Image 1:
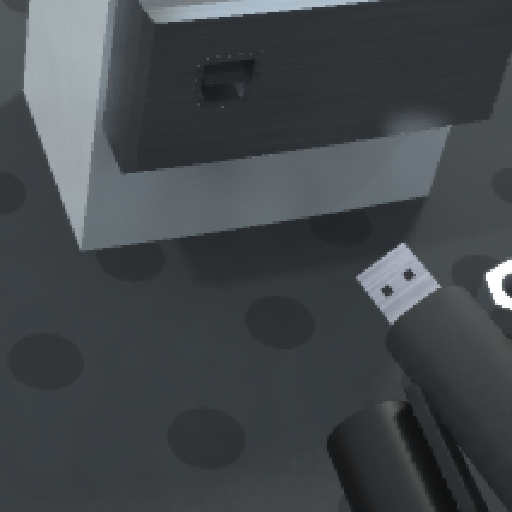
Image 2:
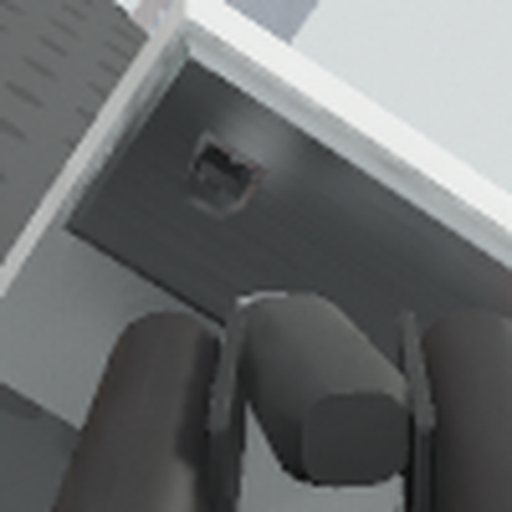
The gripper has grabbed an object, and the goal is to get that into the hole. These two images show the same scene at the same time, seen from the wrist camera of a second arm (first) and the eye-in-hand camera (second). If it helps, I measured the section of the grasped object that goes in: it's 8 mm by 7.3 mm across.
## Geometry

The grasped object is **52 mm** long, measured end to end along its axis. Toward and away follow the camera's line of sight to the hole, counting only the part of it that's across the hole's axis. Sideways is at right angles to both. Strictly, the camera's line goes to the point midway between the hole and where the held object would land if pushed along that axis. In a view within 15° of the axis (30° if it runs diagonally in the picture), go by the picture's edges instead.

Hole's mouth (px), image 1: [226, 81]
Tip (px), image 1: [388, 273]
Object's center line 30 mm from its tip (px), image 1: [500, 411]
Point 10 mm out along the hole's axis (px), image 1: [249, 121]
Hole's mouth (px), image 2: [218, 179]
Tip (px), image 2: [272, 324]
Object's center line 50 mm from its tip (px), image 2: [350, 433]
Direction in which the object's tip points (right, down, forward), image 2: [-0.19, -0.21, 0.96]
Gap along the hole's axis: 42 mm
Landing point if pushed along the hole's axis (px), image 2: [259, 229]
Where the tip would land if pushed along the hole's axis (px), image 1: [276, 89]
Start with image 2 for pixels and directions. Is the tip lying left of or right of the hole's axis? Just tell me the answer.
Right
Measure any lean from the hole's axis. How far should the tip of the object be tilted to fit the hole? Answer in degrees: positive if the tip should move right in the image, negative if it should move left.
+5°
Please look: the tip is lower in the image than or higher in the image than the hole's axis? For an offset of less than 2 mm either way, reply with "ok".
Lower
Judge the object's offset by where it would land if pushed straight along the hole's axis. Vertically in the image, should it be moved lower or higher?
Higher
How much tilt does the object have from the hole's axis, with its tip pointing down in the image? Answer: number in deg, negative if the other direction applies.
8
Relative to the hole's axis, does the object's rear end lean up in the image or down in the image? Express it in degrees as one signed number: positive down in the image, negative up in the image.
-8
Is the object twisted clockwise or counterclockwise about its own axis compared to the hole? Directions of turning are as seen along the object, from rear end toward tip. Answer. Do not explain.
Counterclockwise
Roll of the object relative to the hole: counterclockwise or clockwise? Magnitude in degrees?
Counterclockwise, 35°
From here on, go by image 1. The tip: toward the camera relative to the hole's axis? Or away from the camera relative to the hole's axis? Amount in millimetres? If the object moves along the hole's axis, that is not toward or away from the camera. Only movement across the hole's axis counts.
Away, 7 mm
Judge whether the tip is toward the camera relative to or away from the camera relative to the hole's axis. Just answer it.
Away
